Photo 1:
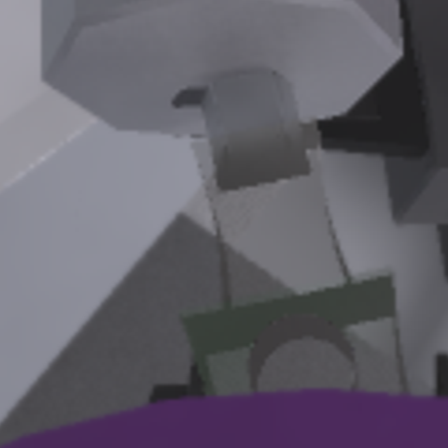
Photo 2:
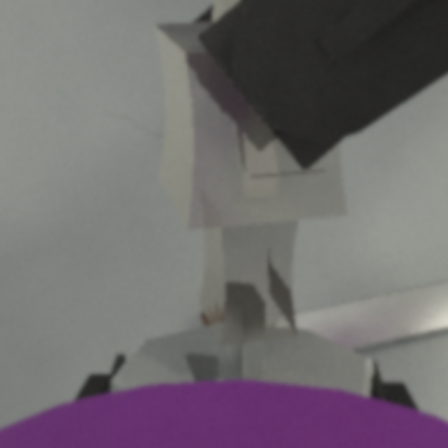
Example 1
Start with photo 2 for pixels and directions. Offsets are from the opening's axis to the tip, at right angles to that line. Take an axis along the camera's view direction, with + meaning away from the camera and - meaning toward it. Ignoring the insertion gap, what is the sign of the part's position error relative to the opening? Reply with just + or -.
-

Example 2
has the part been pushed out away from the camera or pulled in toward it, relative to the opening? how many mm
pulled in toward the camera, 2 mm

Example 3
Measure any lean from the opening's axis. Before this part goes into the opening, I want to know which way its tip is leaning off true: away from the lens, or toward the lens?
Away from the lens

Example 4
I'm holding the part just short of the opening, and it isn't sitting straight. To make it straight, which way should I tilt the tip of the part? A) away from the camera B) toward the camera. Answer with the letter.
B

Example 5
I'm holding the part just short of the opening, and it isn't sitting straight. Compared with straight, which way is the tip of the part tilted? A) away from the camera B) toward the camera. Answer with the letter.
A

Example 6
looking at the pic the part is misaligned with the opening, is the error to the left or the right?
to the right
